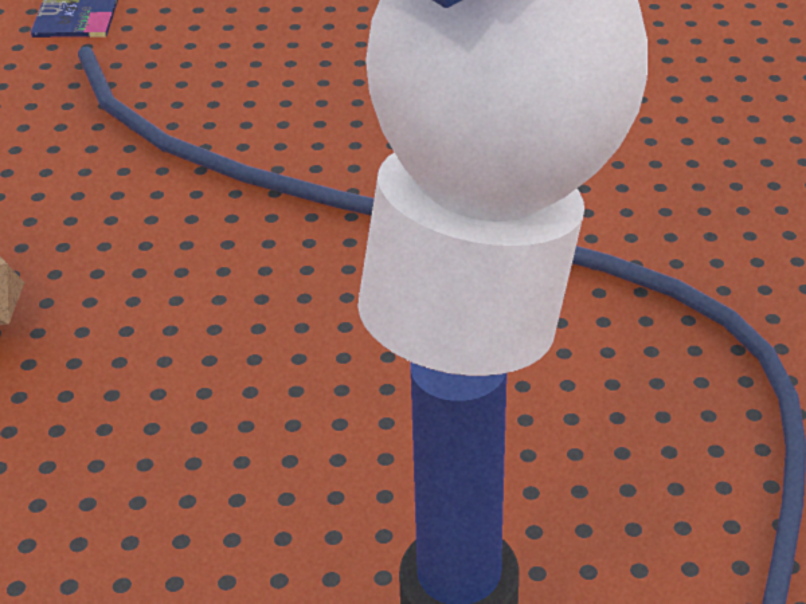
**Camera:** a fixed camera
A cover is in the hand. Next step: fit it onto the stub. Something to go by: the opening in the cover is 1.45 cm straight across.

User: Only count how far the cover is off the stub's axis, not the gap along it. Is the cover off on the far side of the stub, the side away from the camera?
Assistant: No

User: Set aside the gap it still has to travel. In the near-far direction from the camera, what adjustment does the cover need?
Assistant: Move it farther from the camera.

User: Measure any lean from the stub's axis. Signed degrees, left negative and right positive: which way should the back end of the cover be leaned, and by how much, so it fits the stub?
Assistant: -9.5°

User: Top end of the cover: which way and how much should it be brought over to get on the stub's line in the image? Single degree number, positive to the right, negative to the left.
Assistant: -9.5°

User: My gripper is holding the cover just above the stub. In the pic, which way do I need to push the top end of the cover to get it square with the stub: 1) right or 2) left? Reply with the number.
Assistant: 2

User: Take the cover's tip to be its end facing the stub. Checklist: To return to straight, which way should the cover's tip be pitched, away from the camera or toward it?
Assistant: The tip should be pitched 9.8° away from the camera.
